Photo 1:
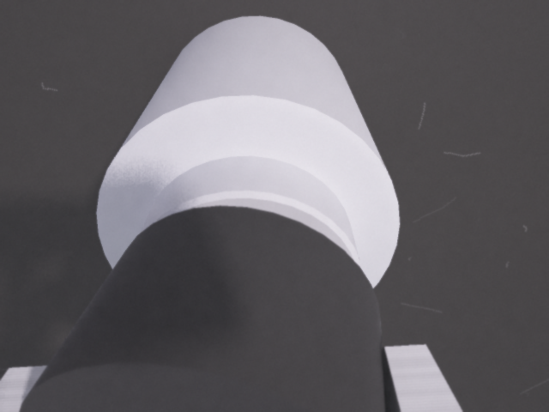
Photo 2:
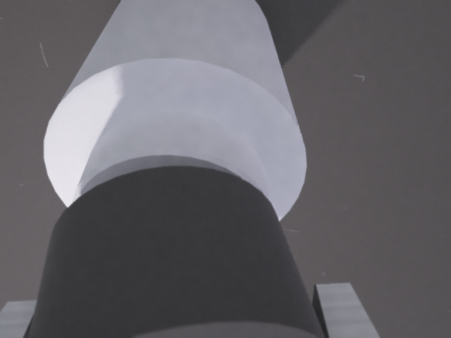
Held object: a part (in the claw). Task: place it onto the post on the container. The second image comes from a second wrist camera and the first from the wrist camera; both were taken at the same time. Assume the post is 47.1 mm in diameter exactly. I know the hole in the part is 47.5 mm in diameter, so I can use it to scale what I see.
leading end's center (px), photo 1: [244, 315]
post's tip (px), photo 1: [246, 292]
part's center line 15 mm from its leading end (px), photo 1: [225, 384]
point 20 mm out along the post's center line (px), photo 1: [241, 379]
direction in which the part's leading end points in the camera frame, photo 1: [0.15, -0.55, 0.82]
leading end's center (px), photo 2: [171, 250]
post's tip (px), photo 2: [173, 228]
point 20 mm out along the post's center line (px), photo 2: [164, 307]
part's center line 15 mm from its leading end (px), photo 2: [176, 312]
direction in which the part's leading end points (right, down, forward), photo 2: [-0.19, -0.65, 0.74]
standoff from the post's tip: 6.2 mm
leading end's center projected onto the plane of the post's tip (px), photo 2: [173, 228]
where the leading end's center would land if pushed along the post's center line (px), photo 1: [246, 292]

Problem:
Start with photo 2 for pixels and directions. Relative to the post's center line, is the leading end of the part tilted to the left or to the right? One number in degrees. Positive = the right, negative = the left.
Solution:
-9

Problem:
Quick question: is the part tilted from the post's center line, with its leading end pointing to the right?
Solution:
no

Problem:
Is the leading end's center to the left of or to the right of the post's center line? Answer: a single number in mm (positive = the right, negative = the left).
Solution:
0.0

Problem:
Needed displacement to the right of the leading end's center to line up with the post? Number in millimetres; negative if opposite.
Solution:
0.0

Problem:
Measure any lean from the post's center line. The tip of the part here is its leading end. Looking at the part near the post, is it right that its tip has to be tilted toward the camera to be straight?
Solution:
Yes

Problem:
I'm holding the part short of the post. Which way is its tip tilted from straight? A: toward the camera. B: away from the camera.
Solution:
B

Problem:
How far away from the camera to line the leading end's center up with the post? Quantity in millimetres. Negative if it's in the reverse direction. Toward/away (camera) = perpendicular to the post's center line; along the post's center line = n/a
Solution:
-0.1

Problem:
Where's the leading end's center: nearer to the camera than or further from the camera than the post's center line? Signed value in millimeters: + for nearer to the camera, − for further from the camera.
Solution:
-0.1

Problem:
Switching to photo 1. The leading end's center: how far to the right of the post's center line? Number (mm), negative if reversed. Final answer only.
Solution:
0.0
